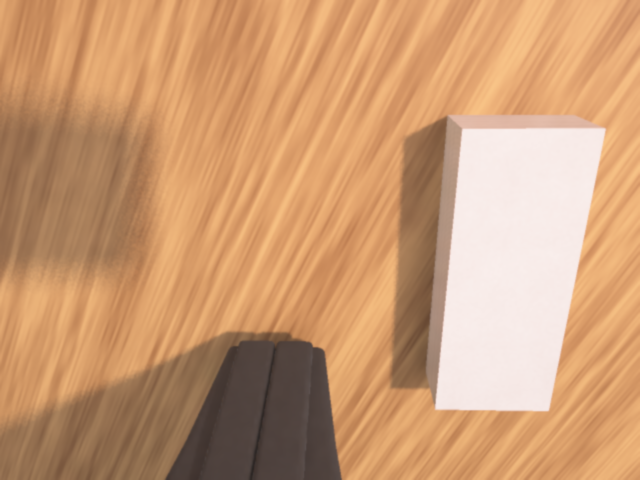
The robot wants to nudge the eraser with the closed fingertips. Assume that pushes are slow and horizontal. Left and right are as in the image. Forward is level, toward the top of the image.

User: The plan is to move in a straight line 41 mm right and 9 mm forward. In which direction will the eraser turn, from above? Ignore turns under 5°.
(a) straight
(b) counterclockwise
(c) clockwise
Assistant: b

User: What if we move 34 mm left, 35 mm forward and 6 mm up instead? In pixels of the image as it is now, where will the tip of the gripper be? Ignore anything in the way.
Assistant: [41, 219]
